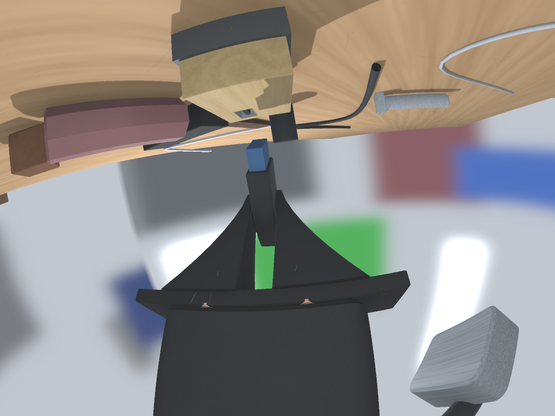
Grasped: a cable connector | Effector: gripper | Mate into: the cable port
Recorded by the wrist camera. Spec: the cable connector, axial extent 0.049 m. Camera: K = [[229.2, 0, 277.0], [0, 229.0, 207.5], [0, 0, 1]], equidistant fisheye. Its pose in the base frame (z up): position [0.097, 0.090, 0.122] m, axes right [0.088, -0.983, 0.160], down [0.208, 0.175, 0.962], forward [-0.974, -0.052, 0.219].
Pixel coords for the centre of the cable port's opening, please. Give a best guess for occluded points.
(246, 113)

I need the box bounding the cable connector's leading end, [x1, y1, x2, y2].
[245, 138, 267, 149]

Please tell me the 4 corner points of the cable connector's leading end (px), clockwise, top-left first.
(252, 139), (267, 138), (262, 147), (245, 149)

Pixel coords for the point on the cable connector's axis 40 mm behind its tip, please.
(268, 220)

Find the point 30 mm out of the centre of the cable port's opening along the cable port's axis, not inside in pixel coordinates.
(257, 179)

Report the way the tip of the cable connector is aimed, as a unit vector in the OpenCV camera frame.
[-0.11, -0.86, -0.50]

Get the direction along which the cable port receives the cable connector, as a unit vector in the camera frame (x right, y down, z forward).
[-0.16, -0.96, -0.22]

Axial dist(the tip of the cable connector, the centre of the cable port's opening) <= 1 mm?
No

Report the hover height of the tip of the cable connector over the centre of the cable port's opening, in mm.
14.1 mm

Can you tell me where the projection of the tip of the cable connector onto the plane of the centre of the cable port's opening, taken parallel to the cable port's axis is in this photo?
(251, 112)

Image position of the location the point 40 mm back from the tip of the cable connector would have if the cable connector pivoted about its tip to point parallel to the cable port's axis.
(272, 229)

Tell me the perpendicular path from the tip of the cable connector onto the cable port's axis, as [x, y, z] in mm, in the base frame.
[-1.0, 2.5, 0.0]

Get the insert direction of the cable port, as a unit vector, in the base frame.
[0.00, 0.00, -1.00]

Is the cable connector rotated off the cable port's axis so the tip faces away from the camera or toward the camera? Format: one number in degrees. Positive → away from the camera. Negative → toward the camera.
-17

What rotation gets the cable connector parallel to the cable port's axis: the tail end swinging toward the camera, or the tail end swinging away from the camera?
Toward

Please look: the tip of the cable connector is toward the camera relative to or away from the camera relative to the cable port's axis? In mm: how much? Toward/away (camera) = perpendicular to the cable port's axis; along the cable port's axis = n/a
Hard to tell from this view: probably between 4.0 mm toward and 6.0 mm away. A closer look or another angle would help.

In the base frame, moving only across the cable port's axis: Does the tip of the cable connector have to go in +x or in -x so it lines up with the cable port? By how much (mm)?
Hard to tell from this view: probably between 5.0 mm -x and 4.0 mm +x. I'd look again from closer, or from another side.

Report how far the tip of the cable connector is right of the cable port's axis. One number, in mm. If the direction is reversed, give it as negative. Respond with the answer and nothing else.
+2.5

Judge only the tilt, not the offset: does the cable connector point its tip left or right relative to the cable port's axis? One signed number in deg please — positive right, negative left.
+1

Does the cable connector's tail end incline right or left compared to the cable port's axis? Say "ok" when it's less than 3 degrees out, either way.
ok

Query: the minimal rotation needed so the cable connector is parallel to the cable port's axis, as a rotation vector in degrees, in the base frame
[1, 17, 0]

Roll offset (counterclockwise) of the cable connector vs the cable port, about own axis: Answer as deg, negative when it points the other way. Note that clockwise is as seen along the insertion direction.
+4

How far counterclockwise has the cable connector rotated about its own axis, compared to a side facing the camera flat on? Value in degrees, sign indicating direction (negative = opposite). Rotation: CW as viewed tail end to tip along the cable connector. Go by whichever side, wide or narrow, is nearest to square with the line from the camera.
+11
